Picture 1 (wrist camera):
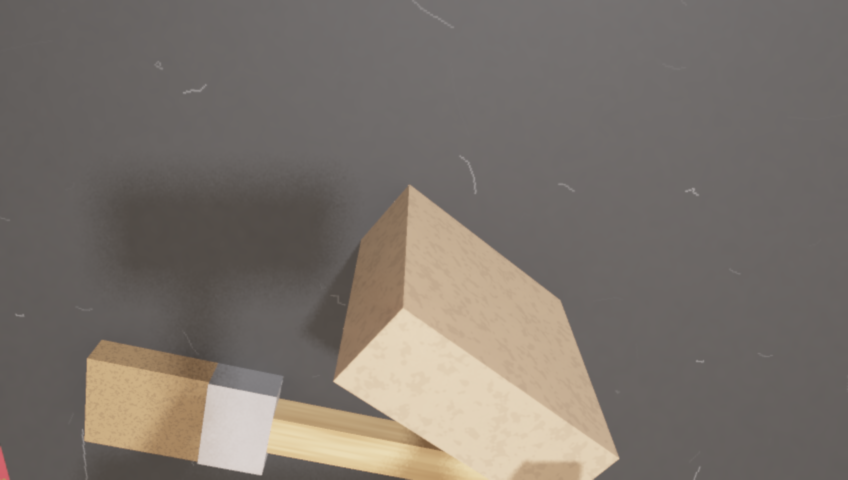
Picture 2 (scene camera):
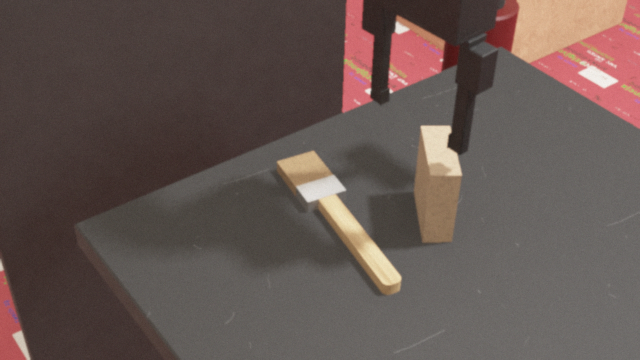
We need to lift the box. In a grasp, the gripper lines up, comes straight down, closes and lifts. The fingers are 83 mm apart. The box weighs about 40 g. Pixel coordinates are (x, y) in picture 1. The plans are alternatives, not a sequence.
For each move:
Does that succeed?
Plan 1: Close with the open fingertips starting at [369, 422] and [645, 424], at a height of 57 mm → No
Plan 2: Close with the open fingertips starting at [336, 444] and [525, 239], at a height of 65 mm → Yes
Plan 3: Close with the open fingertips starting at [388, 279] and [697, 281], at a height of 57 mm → No
